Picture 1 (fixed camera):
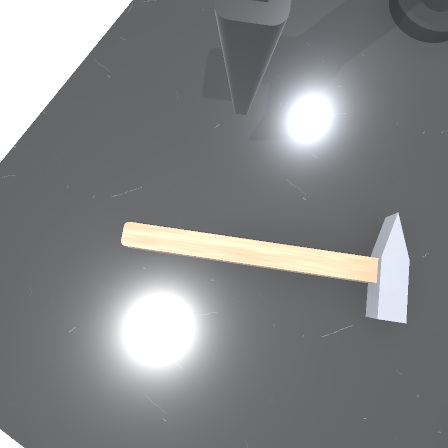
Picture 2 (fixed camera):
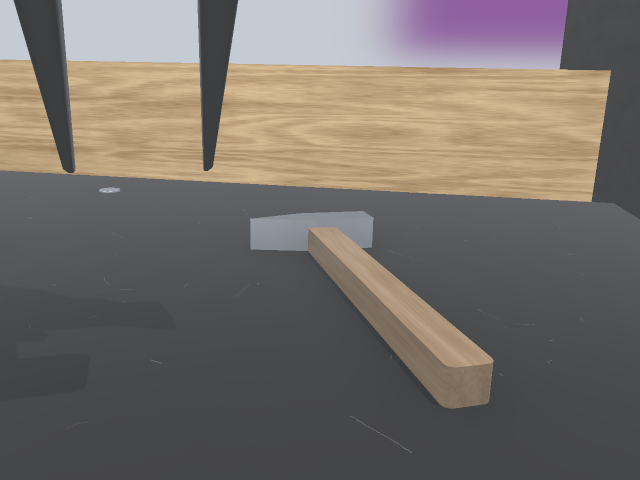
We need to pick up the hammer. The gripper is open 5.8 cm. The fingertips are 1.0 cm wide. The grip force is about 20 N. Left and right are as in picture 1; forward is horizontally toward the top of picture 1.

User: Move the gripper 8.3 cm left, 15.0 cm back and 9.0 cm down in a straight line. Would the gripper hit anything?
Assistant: Yes
